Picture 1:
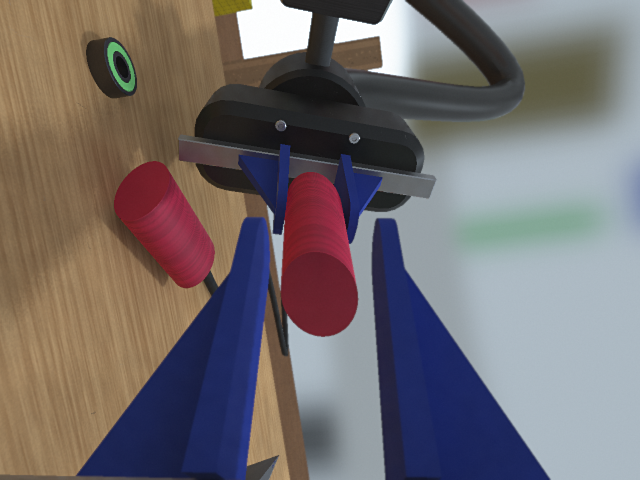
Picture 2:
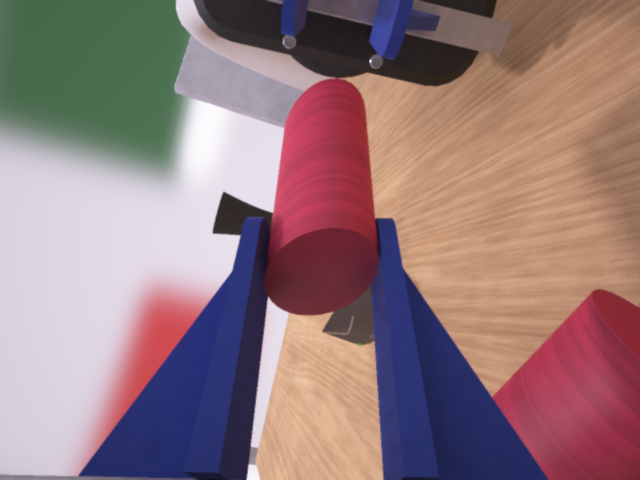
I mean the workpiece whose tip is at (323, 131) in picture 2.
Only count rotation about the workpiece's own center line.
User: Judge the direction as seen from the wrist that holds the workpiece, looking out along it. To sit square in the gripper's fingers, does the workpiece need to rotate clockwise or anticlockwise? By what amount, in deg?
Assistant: anticlockwise, 19.5°
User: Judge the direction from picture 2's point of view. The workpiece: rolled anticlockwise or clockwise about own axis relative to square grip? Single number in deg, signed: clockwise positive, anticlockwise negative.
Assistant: 19.5
